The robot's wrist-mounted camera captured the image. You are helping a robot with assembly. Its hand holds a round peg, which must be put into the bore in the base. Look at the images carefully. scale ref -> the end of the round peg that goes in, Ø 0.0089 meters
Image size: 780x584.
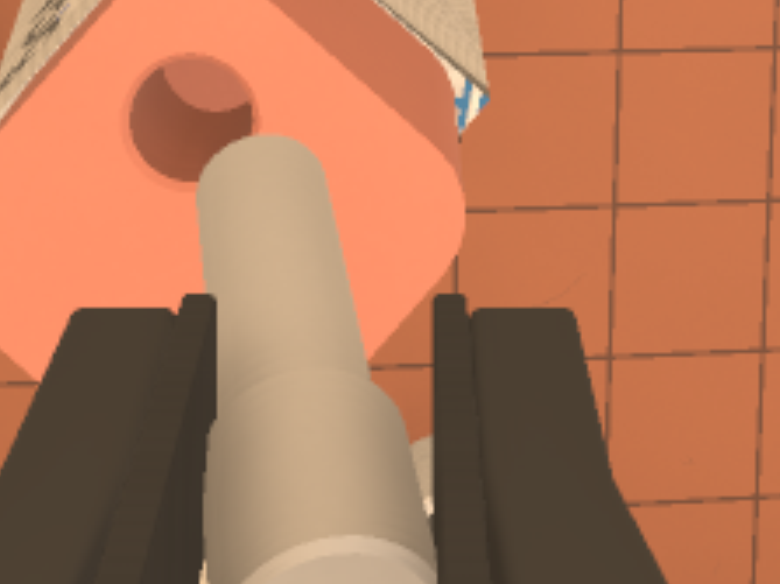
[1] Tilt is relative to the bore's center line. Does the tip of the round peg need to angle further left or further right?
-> Further right
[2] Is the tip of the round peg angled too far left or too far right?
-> Too far left
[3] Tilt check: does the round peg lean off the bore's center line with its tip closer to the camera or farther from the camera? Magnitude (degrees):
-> 10 degrees closer
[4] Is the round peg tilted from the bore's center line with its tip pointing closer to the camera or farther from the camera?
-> Closer
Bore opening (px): (190, 122)
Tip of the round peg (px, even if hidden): (260, 182)
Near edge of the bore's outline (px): (208, 63)
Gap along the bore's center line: 11.9 mm
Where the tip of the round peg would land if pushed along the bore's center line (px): (274, 124)
